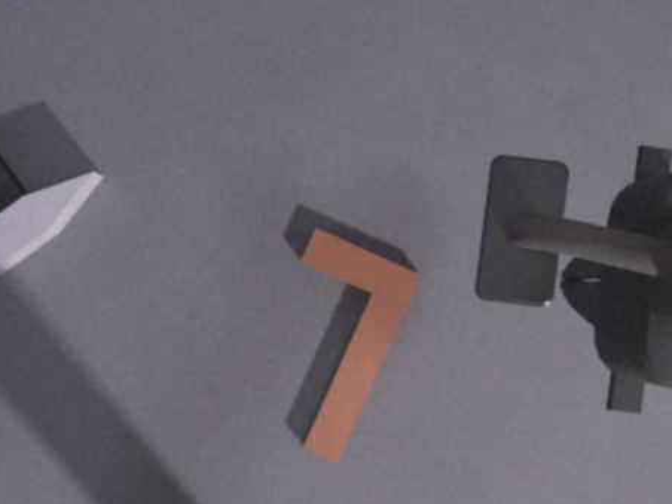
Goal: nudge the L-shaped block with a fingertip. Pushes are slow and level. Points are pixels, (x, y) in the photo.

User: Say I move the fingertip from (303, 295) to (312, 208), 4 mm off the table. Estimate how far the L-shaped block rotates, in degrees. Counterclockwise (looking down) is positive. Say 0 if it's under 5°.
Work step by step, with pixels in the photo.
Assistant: In the photo, it goes mostly up.
The center of mass is at (357, 333).
The push's line passes left of the center of mass.
Pushing up, left of the center of mass, turns it clockwise.
Answer: -14
